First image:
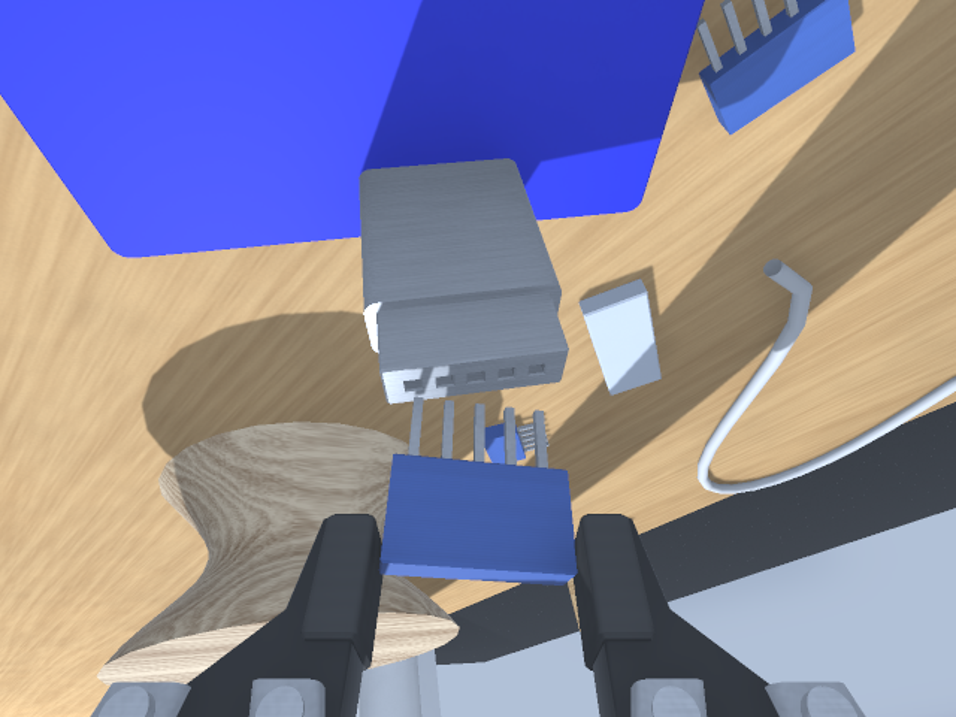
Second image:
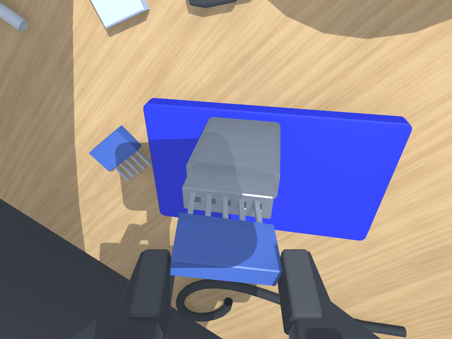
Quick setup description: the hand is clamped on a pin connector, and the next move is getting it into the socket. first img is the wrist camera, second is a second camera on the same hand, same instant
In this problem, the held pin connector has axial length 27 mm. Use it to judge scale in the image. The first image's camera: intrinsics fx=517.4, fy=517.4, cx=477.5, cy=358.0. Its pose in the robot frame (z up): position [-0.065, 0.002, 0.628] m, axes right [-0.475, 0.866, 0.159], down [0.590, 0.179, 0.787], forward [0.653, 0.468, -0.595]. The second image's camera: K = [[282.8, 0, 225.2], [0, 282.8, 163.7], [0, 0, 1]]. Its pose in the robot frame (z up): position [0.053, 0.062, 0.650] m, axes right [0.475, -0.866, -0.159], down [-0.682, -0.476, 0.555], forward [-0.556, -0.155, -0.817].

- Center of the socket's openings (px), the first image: (476, 377)
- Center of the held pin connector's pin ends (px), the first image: (479, 406)
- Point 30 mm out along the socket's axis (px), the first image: (513, 567)
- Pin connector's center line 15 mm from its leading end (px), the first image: (478, 491)
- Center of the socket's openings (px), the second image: (226, 203)
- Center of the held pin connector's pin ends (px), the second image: (224, 198)
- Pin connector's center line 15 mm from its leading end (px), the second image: (225, 235)
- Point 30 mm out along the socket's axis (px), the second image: (207, 285)
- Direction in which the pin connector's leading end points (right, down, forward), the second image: [-0.01, -0.57, 0.82]
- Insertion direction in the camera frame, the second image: [0.16, -0.55, 0.82]
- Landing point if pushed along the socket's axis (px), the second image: (226, 192)
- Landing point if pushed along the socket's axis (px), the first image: (476, 393)

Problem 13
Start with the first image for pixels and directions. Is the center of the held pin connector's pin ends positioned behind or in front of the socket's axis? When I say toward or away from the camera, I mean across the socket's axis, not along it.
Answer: Behind

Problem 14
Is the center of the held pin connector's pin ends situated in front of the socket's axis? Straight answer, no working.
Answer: No

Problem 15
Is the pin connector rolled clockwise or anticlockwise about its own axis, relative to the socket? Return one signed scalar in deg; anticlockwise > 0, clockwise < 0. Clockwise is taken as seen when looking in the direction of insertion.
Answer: -10

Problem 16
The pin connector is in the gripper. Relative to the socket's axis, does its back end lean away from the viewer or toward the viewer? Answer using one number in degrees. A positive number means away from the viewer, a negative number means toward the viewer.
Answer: -1

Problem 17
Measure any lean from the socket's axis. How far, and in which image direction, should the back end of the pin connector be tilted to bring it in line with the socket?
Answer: 10° to the right

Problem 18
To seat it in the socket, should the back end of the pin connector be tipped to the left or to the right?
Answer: right

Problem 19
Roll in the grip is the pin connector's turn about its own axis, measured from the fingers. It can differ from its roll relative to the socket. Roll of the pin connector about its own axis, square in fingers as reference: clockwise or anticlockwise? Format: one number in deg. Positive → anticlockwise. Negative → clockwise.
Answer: -11

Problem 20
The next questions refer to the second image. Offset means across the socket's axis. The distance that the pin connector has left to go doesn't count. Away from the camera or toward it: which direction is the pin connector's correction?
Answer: Away from the camera.

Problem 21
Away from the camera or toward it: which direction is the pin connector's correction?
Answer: Away from the camera.
